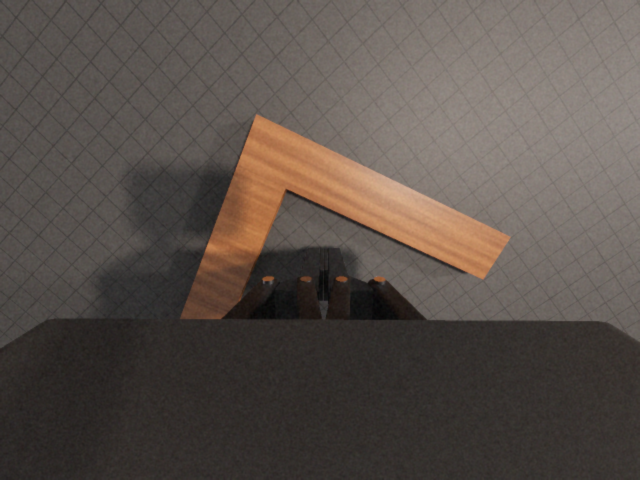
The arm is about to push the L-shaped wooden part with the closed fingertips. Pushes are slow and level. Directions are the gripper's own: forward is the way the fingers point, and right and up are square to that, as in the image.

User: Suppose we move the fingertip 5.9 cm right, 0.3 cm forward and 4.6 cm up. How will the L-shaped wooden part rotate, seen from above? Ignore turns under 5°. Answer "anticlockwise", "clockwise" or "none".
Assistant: anticlockwise

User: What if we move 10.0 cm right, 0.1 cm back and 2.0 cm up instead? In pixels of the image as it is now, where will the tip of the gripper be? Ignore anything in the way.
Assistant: (511, 227)

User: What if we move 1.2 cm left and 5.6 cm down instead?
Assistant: (303, 345)
